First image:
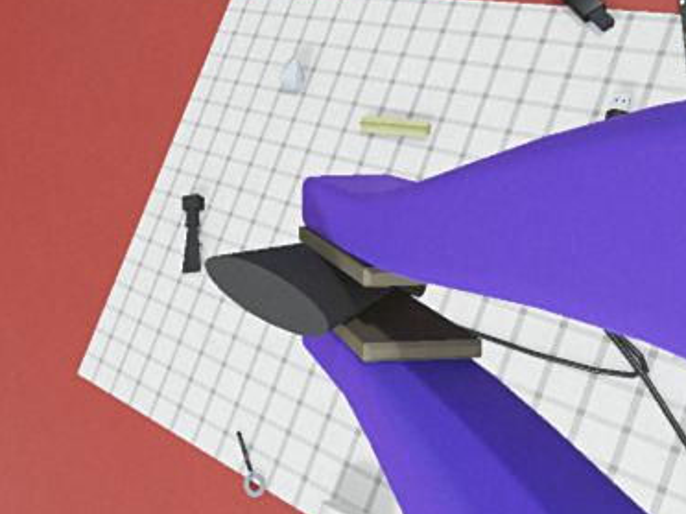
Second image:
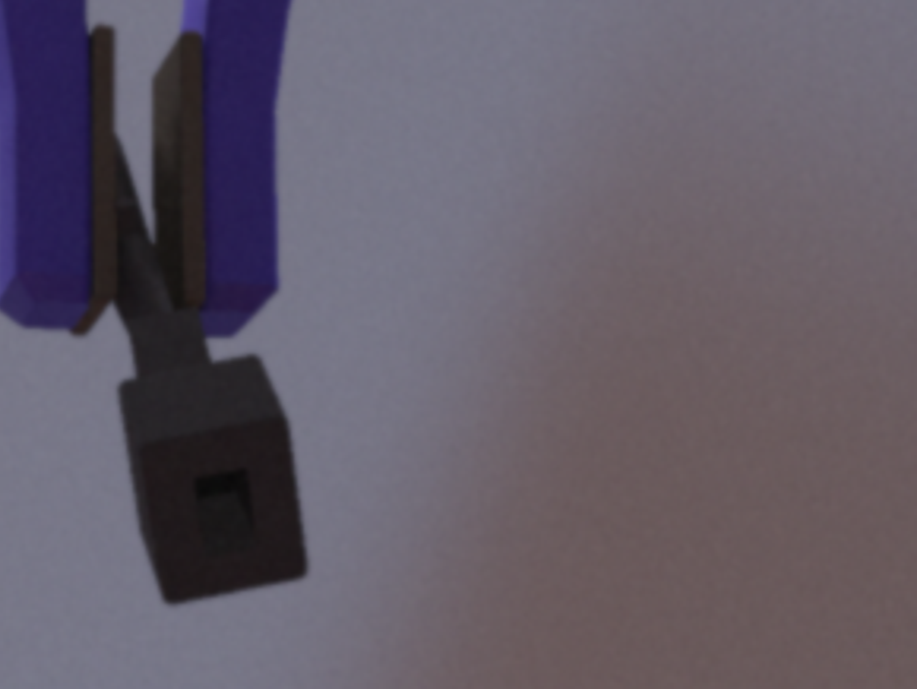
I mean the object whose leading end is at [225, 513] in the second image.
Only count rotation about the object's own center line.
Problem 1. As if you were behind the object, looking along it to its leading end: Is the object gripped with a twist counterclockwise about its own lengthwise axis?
no
